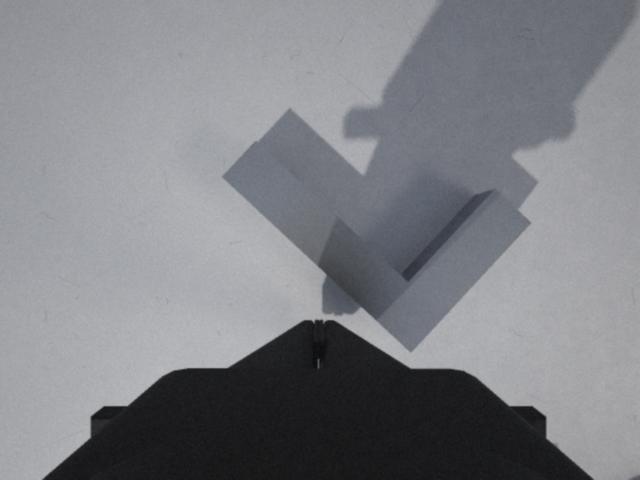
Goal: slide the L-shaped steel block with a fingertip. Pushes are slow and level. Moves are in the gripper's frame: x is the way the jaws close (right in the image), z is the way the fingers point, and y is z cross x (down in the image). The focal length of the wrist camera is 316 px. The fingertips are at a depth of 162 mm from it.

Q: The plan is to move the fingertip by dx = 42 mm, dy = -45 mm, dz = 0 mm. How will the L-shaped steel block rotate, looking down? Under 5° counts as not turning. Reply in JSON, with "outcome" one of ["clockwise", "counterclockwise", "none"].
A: {"outcome": "counterclockwise"}

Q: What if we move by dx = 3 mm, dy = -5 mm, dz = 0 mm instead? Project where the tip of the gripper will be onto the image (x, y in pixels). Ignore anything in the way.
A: (325, 326)
